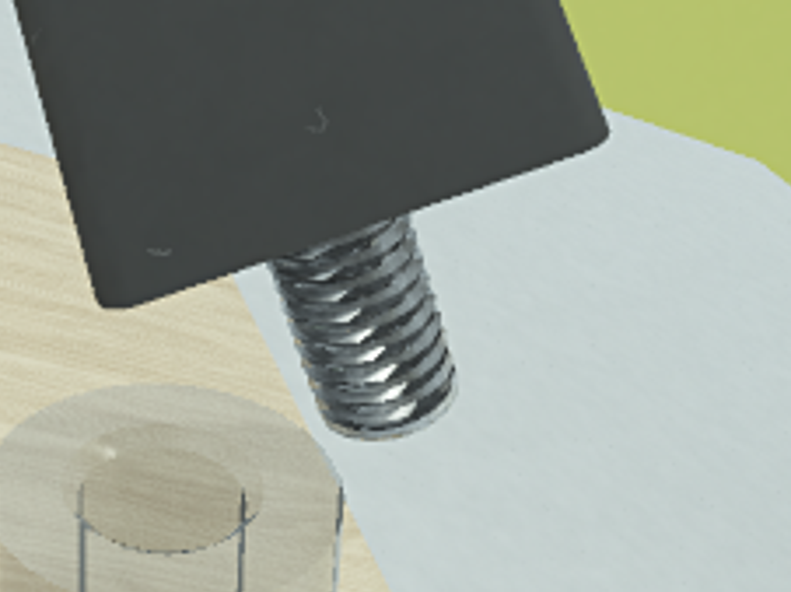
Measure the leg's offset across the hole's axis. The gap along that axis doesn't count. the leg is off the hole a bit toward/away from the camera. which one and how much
away, 5.4 mm
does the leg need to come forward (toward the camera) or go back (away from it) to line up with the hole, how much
forward, 5.4 mm
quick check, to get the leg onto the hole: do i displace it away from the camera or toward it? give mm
toward the camera, 5.4 mm
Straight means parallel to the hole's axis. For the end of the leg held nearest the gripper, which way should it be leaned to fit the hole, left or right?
right
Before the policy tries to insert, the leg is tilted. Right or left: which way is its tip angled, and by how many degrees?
Right, 19 degrees
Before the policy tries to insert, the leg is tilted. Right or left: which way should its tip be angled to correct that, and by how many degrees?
Left, 19 degrees
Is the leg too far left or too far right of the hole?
right
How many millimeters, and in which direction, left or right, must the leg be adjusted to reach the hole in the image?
14.9 mm, left
